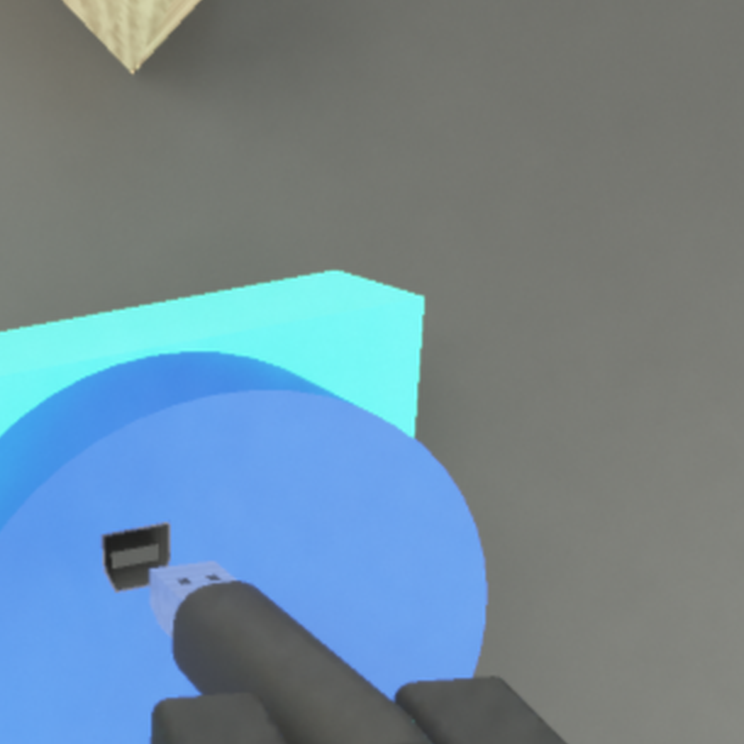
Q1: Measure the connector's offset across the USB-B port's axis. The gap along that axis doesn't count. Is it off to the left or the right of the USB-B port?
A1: right

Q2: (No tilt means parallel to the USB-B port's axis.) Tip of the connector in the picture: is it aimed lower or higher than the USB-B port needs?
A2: lower

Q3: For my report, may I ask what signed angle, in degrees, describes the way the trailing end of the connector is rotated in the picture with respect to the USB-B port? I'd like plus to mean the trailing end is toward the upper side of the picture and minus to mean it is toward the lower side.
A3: +2°

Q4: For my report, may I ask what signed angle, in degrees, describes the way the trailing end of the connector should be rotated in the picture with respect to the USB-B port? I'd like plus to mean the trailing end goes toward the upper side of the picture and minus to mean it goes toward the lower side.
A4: -2°

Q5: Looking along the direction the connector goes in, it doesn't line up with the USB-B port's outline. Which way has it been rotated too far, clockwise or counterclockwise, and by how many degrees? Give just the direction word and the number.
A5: clockwise 5

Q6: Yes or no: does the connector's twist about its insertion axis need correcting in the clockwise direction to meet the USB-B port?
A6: No
